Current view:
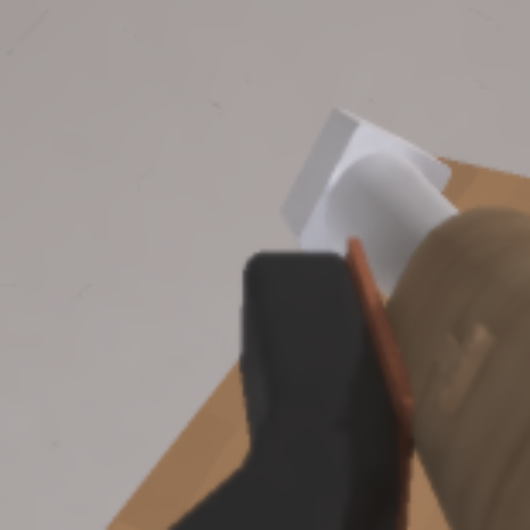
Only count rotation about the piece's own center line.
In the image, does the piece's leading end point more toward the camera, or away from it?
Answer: away
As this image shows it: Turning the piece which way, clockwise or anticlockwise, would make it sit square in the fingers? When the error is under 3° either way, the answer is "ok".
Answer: anticlockwise
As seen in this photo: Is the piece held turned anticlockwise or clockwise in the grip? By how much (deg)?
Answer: 26.2° clockwise
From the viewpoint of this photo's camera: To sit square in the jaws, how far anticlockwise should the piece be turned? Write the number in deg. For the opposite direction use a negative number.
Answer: 26.2
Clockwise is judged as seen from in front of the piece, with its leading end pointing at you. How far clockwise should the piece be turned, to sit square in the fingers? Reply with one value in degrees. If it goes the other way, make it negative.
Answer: 26.2
